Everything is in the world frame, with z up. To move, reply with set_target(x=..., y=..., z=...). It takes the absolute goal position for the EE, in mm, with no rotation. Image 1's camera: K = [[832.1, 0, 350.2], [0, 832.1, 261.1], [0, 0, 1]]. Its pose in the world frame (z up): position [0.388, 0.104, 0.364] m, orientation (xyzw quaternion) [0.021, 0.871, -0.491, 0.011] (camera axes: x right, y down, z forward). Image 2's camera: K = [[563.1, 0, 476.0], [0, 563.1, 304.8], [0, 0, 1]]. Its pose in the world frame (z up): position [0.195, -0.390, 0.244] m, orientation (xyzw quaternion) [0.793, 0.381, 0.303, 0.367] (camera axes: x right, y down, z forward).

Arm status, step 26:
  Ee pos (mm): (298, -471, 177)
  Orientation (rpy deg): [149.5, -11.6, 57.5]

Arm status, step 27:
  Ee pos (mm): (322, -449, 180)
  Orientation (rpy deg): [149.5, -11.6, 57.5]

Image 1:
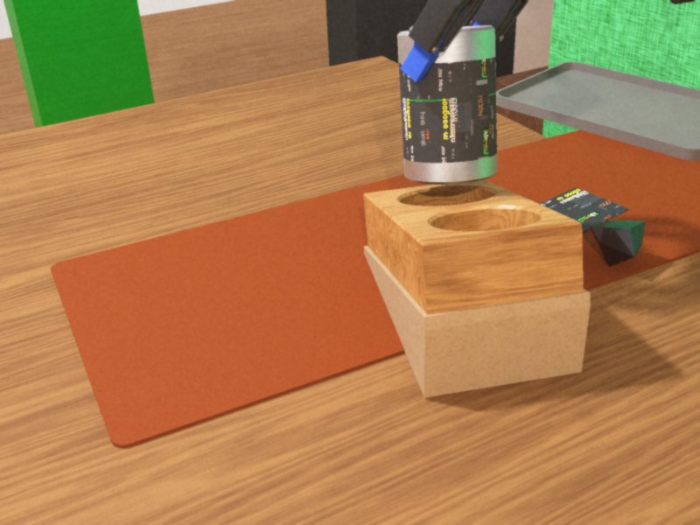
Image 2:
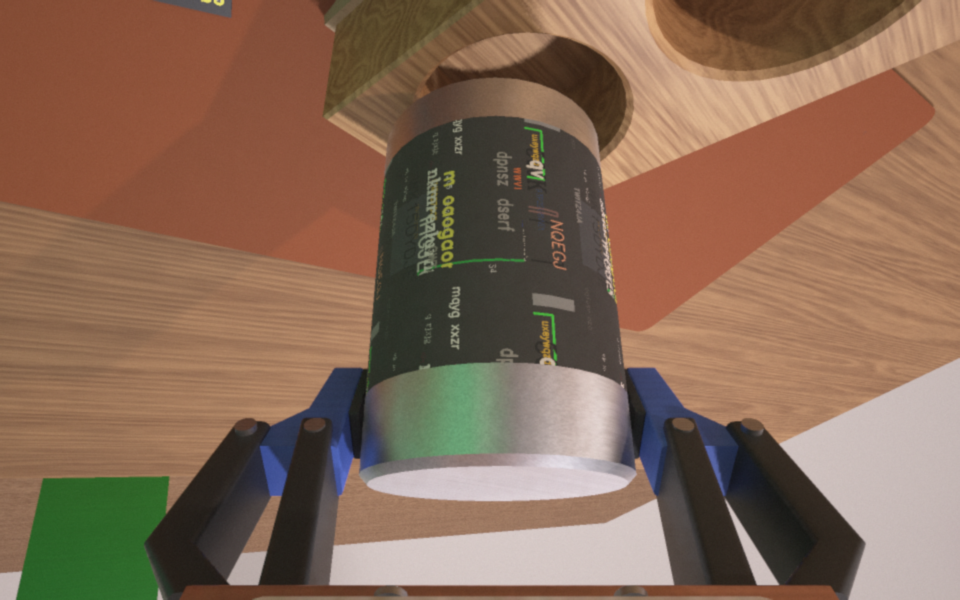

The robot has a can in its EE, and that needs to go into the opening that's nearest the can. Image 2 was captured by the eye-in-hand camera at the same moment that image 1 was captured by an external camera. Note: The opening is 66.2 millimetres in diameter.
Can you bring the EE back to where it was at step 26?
set_target(x=298, y=-471, z=177)
